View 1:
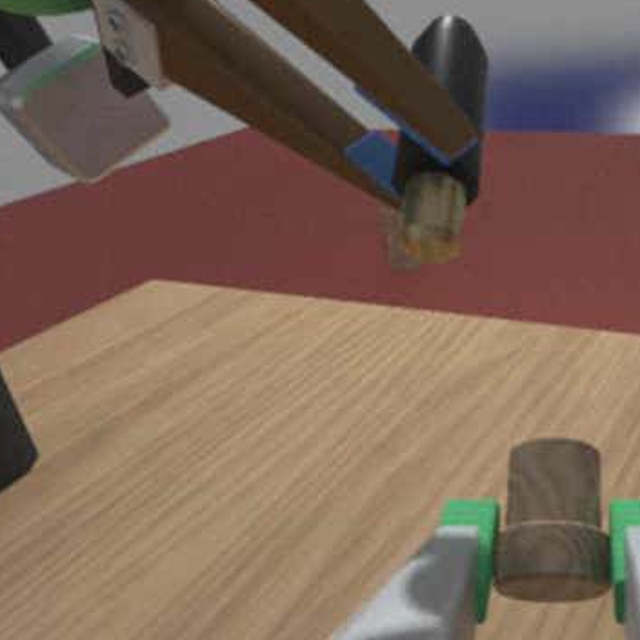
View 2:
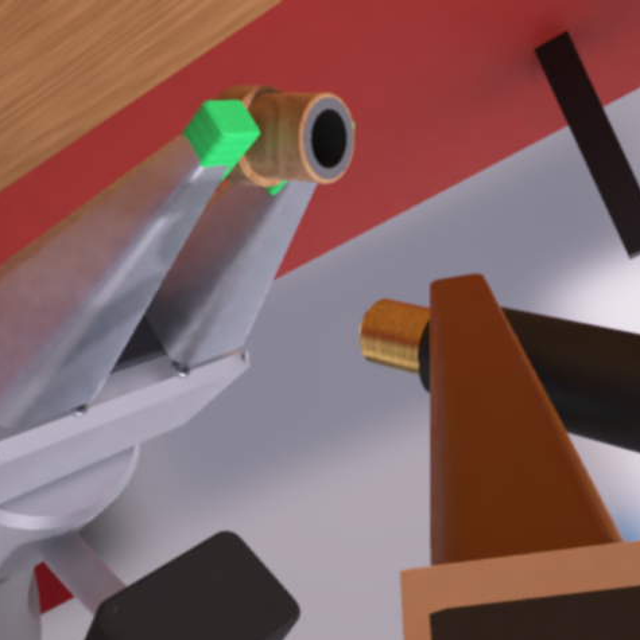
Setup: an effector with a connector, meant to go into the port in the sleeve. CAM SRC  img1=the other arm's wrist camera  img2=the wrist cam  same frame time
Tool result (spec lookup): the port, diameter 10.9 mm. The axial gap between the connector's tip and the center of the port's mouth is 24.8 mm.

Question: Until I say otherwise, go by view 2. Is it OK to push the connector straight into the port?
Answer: Not yet. Shift the connector 31.8 mm up in the image and 14.4 mm away from the camera. Then guide it straight in.
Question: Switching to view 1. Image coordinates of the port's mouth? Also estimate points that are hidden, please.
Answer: x=554, y=453
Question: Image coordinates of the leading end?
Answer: x=429, y=250
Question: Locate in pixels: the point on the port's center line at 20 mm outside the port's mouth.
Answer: x=556, y=357
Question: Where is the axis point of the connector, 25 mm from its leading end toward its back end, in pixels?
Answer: x=440, y=139
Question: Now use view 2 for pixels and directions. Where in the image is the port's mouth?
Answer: x=329, y=139
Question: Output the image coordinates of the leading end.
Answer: x=372, y=329
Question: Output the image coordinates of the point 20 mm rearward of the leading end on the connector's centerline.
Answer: x=480, y=355
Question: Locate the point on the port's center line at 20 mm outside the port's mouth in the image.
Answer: x=418, y=142
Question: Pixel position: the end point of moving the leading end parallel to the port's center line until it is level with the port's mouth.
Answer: x=261, y=306
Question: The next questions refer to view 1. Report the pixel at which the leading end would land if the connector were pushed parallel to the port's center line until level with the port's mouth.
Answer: x=412, y=383
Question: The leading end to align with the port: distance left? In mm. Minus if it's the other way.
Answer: -24.1
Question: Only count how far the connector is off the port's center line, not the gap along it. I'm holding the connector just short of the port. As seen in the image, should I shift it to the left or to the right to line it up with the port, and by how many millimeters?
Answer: To the right, 24.1 mm
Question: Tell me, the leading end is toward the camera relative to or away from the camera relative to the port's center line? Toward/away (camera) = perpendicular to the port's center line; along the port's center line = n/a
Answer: Toward
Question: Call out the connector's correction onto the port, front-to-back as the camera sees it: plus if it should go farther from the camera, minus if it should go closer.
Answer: +25.4 mm
